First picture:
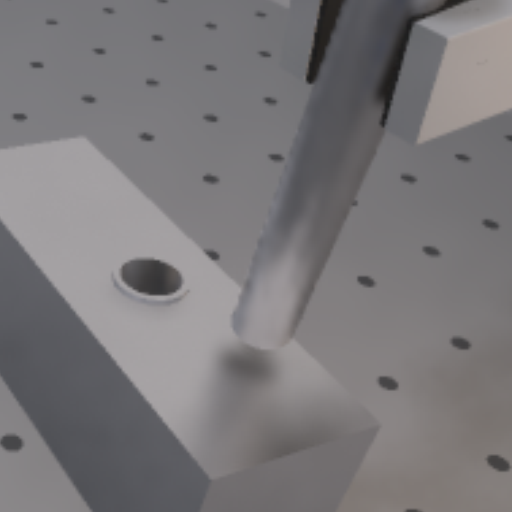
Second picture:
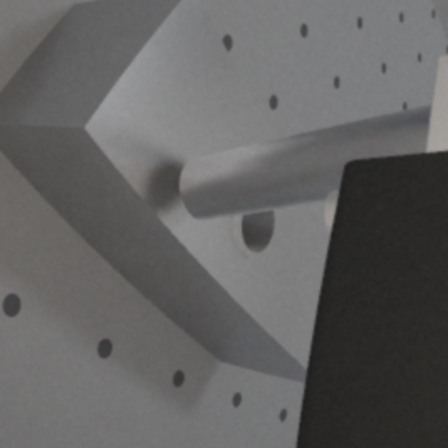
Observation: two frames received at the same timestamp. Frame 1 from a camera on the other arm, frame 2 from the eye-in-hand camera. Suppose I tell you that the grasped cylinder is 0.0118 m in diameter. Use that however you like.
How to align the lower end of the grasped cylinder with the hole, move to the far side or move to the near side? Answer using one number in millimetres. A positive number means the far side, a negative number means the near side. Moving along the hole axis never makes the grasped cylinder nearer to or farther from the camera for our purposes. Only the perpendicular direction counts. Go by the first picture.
11

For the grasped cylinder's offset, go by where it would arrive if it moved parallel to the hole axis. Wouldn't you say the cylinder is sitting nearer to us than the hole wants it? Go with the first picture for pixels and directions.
Yes

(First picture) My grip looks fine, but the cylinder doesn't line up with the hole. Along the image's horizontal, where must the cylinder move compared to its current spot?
To the left of it.

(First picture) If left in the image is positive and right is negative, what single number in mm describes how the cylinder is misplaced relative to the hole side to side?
-23 mm

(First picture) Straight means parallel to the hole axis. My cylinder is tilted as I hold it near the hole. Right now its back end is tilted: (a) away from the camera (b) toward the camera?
b

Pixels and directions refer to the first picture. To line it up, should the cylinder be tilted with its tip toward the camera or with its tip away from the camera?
Tilt it 13° with its tip toward the camera.
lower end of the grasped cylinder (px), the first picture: [262, 324]
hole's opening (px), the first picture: [151, 276]
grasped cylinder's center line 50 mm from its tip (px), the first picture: [350, 106]
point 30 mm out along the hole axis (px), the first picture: [184, 143]
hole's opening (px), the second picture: [258, 224]
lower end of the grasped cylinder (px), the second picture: [201, 189]
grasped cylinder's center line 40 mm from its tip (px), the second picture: [386, 152]
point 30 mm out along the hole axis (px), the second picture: [377, 238]
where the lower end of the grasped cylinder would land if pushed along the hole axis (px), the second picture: [187, 188]
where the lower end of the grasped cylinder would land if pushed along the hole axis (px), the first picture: [257, 339]
